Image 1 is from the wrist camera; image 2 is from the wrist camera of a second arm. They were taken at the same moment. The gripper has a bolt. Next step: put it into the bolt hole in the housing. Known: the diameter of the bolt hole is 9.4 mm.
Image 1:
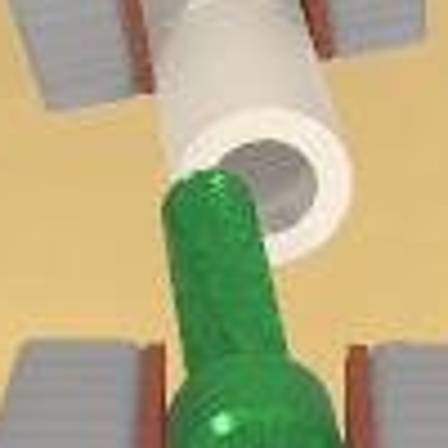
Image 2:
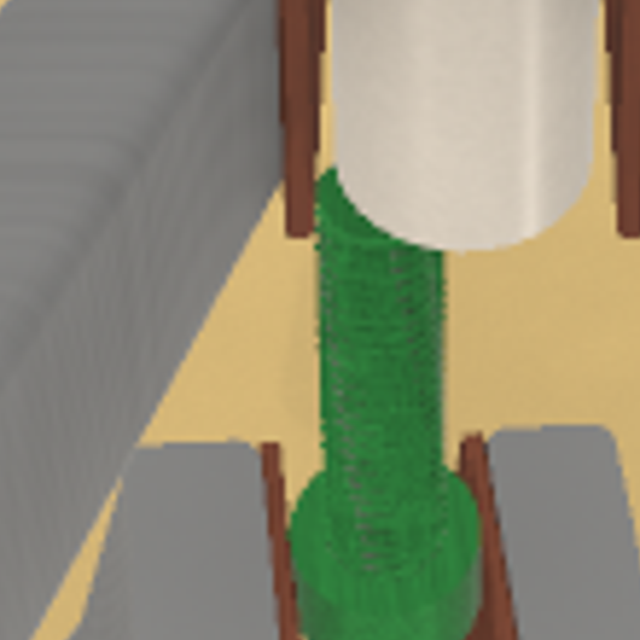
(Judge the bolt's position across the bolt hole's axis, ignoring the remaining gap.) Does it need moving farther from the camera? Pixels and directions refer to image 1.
Yes.
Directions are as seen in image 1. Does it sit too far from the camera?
No.
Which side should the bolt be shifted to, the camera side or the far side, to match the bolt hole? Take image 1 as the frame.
The far side, 1 mm.
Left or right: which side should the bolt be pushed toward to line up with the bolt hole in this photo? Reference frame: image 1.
right
